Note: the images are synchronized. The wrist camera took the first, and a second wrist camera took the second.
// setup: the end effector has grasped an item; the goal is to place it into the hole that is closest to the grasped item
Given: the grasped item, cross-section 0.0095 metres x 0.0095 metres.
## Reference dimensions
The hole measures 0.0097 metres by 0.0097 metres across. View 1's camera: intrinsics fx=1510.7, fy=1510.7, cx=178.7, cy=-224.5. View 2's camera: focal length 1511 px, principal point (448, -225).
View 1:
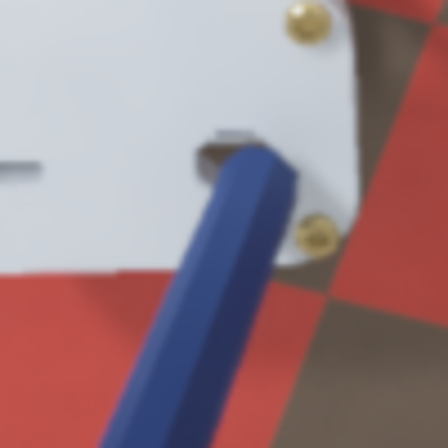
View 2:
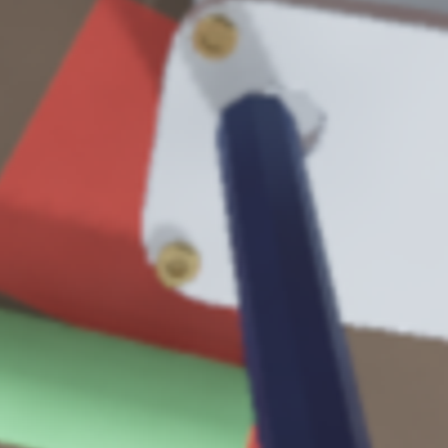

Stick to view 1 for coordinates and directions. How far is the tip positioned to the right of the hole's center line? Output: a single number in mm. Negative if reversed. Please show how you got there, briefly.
Tip at (261, 179), hole at (235, 165)
Gap along the axis ≈ 2.2 mm
Pushed straight in, it lands at (261, 168)
Its miss has a component of 26.2 px to the right
Scale that way ≈ 7.92 px/mm
Offset = 26.2 / 7.92 = 3.3 mm
Answer: +3.3
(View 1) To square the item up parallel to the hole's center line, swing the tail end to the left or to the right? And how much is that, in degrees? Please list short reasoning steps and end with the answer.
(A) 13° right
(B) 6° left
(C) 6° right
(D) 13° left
Tip at (261, 179)
30 mm back along its center line: (202, 329)
If it were straight, that would be at (264, 354)
The difference has a component of 61.8 px to the left
At about 9.38 px/mm, that's 61.8 / 9.38 = 6.6 mm
Its tail end leans asin(6.6 / 30) = 13° that way, so its tip points to the right
Answer: A
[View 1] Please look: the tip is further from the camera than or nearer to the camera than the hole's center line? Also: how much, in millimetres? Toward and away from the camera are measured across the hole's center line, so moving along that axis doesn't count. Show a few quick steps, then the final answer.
View 1: tip at (261, 179), hole at (235, 165)
View 2: tip at (254, 124), hole at (281, 125)
Let g be the gap along the axis, d the offset away from view 1's camera, and s the offset to the right in view 1
s ≈ 3.3 mm
In view 1 it looks 1.6 mm out along the axis: 0.59 g + 0.81 d - 0.01 s = 1.6
In view 2 it looks 0.5 mm out along the axis: 0.45 g - 0.89 d - 0.04 s = 0.5
Solving: g = 2.2 mm, d = 0.4 mm
Answer: Further, 0.4 mm
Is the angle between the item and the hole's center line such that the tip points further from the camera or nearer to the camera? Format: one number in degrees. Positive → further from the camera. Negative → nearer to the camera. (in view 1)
+5
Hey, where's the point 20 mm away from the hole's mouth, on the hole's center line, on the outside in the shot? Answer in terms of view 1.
(234, 273)
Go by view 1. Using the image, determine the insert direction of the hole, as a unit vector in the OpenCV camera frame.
[0.04, -0.37, 0.93]
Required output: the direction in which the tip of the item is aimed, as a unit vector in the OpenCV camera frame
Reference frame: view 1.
[0.26, -0.29, 0.92]
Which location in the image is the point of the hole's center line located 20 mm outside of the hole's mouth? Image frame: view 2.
(267, 205)
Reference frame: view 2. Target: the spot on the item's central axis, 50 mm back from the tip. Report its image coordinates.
(309, 421)
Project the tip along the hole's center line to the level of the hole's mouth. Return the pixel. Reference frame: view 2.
(256, 116)
